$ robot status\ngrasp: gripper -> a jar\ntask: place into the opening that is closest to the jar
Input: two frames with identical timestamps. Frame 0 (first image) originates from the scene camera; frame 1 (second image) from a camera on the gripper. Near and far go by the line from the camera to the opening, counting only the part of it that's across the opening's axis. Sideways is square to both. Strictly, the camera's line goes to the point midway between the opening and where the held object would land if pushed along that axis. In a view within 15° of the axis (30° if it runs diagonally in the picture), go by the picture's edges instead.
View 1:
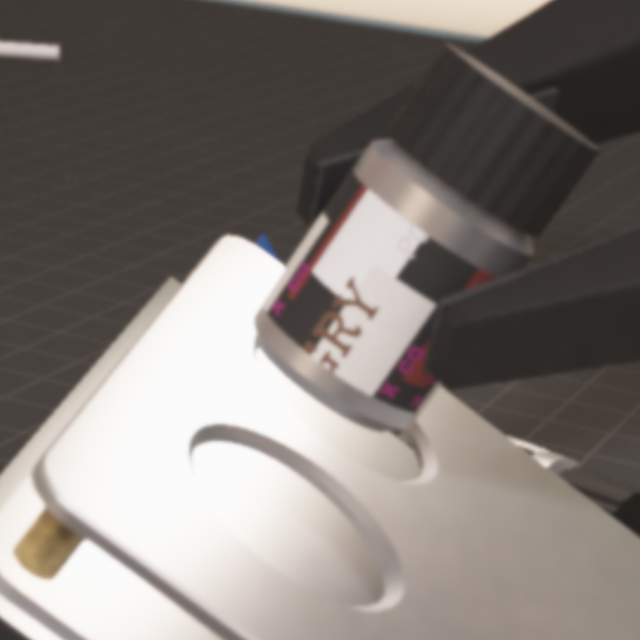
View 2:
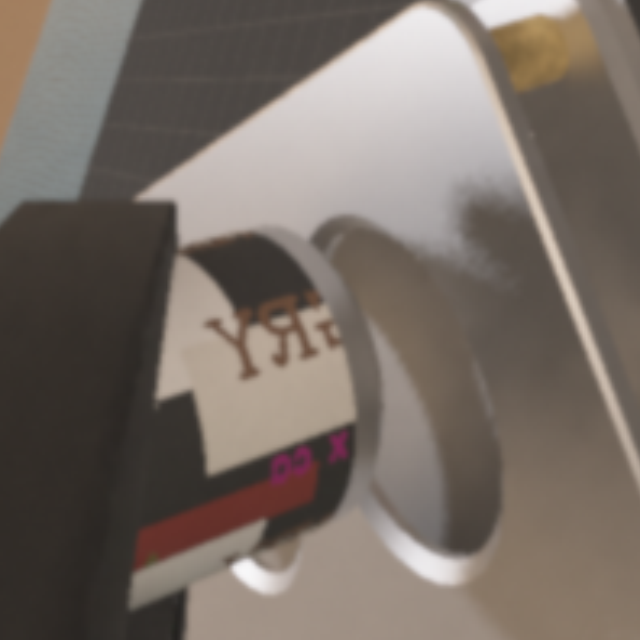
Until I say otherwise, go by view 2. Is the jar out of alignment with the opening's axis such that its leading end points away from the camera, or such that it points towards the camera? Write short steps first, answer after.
Leading end at (309, 364)
10 mm back along its center line: (203, 400)
If it were straight, that would be at (198, 410)
The difference has a component of 7.0 px towards the camera
At about 4.97 px/mm, that's 7.0 / 4.97 = 1.4 mm
Its back end leans asin(1.4 / 10) = 8° that way, so its leading end points away from the camera
Answer: Away
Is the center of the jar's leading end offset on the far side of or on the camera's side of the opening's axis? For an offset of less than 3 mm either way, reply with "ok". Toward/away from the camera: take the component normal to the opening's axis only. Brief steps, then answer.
View 2: leading end at (309, 364), opening at (390, 394)
View 1: leading end at (323, 384), opening at (346, 403)
Let g be the gap along the axis, d the offset away from view 2's camera, and s the offset downward in view 2
s ≈ -4.4 mm
In view 2 it looks 5.1 mm out along the axis: 0.89 g + 0.46 d + 0.01 s = 5.1
In view 1 it looks 0.1 mm out along the axis: 0.94 g - 0.35 d + 0.05 s = 0.1
Solving: g = 2.6 mm, d = 6.1 mm
Answer: Far side
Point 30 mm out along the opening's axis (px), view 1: (498, 215)
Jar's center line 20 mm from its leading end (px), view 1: (419, 245)
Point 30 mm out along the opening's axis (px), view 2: (17, 560)
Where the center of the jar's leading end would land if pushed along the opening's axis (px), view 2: (337, 352)
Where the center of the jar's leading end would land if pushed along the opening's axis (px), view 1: (310, 400)
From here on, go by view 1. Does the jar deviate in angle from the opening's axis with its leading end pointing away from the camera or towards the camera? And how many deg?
8° towards
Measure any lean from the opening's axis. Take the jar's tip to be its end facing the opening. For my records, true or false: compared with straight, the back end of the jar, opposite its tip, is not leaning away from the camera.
False
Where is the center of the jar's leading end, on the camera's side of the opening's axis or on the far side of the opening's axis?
Camera's side
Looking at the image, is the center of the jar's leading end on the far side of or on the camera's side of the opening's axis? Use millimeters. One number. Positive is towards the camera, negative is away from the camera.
6.7
